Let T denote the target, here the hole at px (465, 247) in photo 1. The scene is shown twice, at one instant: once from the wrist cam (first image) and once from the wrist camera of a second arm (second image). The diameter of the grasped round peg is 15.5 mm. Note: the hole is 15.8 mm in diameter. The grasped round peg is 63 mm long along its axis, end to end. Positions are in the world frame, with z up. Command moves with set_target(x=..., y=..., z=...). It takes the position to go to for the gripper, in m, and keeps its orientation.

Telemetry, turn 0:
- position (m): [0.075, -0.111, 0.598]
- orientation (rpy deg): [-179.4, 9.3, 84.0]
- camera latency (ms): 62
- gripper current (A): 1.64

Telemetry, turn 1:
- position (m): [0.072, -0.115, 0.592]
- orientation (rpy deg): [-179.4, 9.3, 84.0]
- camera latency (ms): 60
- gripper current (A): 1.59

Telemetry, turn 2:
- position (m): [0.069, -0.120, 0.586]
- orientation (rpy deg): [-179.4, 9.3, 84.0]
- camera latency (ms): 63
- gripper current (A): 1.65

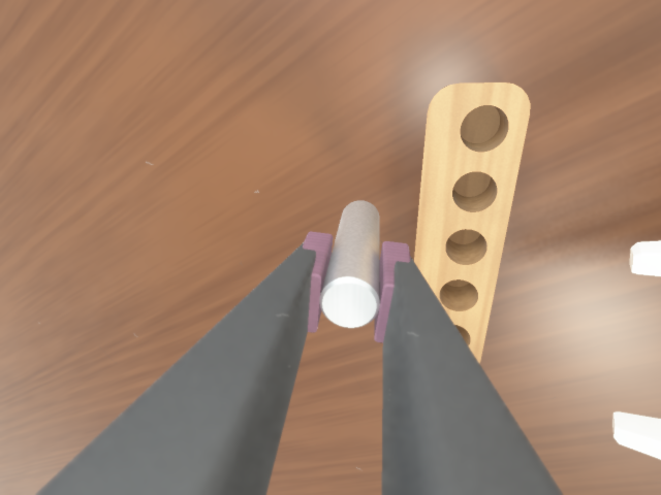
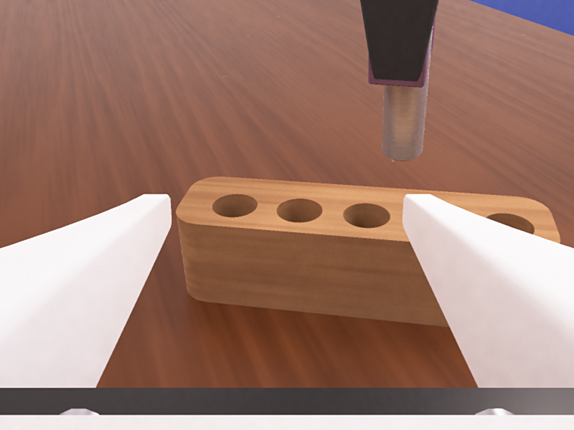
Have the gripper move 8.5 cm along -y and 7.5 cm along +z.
set_target(x=0.069, y=-0.205, z=0.661)
